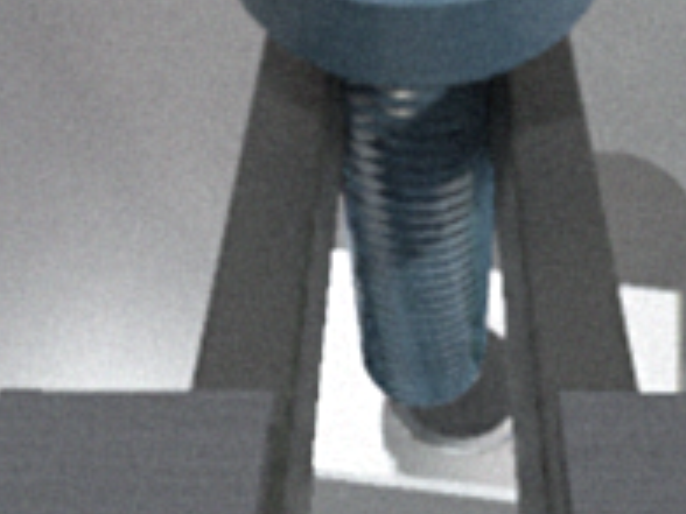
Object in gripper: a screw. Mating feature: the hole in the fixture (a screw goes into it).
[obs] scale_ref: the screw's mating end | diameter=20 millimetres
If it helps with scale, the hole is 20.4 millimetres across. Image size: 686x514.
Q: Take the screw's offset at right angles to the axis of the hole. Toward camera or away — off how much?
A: 2.8 mm toward the camera.
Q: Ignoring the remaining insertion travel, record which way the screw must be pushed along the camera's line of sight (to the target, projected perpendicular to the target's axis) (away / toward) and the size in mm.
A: Away, 2.8 mm
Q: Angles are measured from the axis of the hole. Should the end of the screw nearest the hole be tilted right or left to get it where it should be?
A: left
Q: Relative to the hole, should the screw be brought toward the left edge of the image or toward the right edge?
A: It should be brought toward the right edge.
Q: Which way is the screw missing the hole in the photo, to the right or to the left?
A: It's missing it to the left.
